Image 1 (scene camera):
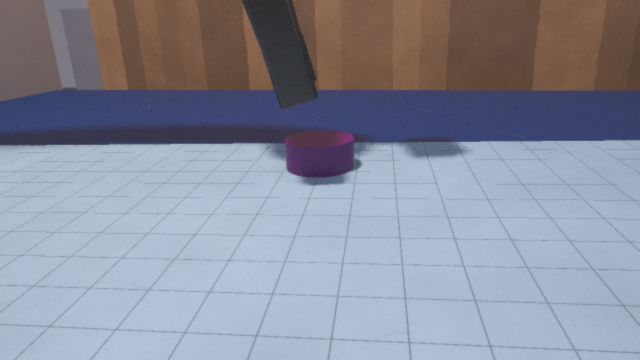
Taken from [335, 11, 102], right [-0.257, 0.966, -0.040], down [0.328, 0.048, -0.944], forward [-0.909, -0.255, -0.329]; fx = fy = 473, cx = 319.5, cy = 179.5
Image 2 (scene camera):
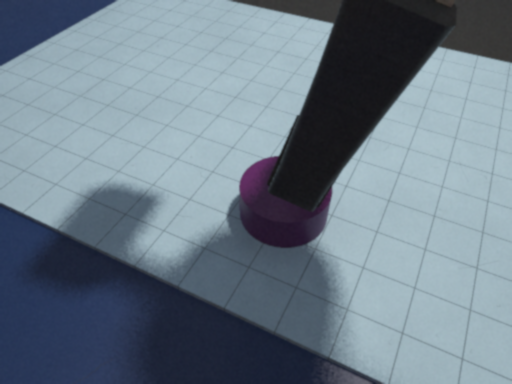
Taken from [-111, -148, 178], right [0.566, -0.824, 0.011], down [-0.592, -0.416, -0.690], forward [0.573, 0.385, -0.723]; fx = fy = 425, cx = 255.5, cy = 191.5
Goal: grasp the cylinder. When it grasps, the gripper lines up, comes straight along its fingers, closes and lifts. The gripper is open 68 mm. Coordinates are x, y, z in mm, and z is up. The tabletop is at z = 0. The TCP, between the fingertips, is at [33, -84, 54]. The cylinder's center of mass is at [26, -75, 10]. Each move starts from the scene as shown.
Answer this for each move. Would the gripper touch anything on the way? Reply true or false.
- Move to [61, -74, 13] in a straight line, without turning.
true
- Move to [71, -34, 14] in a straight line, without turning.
true
